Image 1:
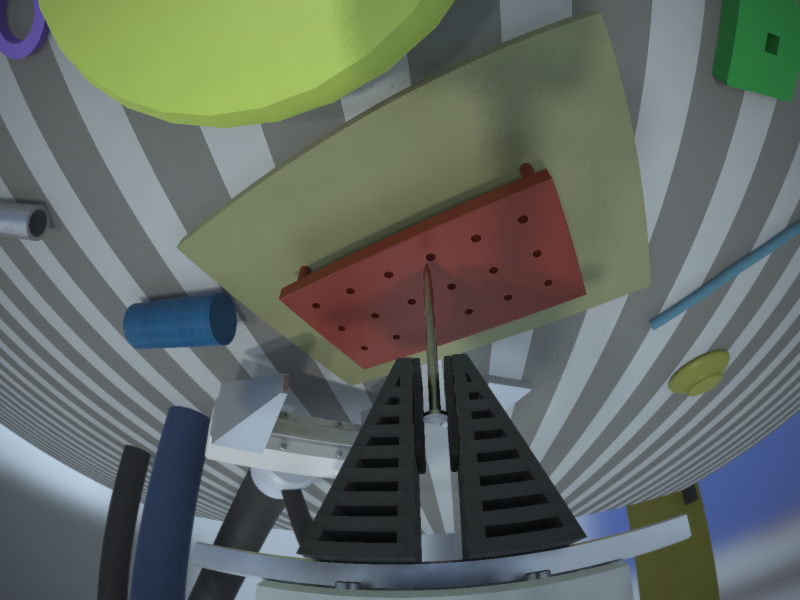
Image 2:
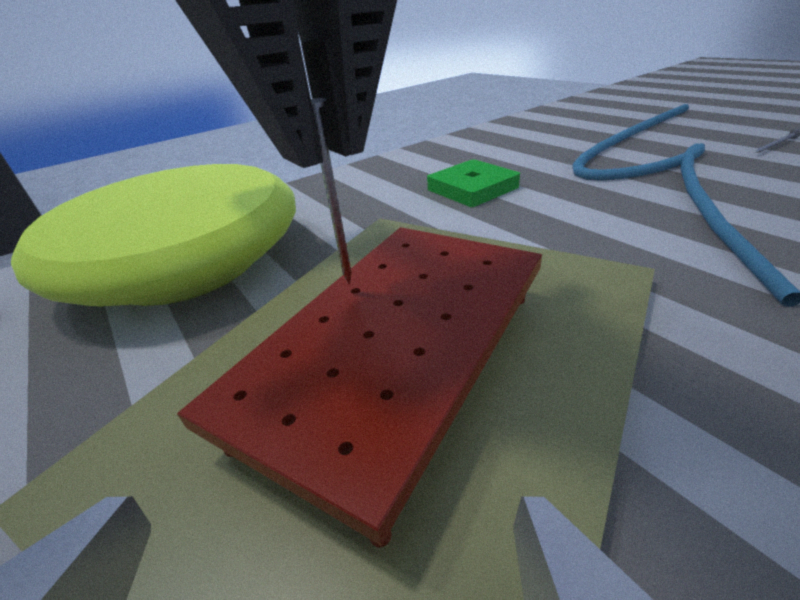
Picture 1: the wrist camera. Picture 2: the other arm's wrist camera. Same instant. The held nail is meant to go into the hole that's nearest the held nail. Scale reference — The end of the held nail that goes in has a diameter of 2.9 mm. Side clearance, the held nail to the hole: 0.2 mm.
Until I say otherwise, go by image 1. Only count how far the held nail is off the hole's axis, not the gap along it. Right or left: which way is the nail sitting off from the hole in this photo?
left
